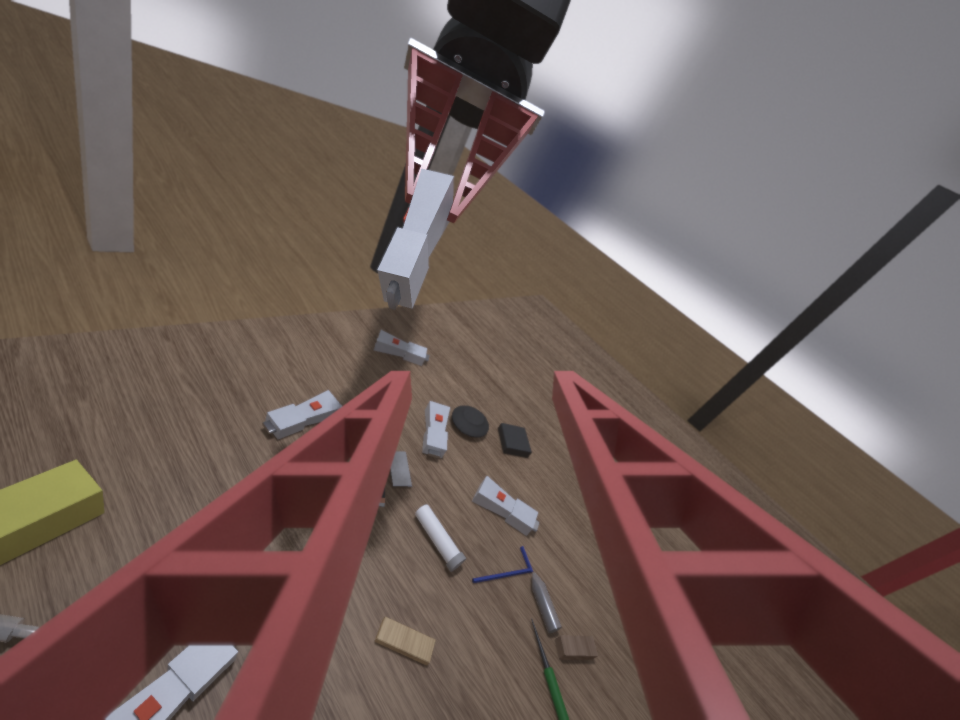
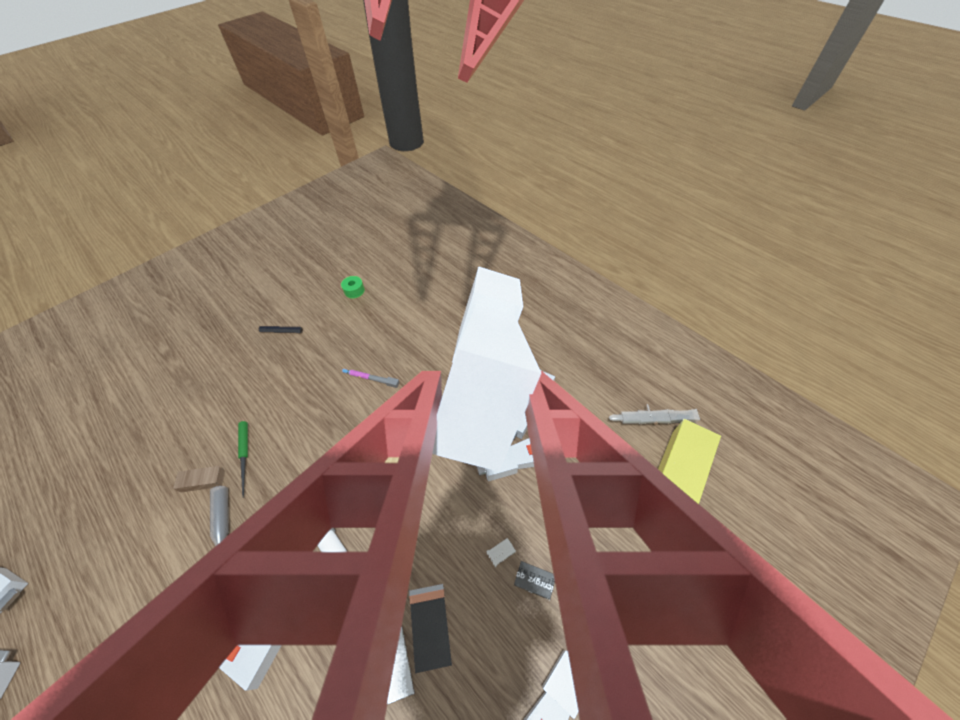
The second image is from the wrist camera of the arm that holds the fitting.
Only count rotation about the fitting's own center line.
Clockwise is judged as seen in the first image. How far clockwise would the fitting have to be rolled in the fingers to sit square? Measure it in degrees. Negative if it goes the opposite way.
17
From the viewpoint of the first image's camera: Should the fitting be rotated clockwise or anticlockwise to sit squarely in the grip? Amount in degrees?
Clockwise, 17°
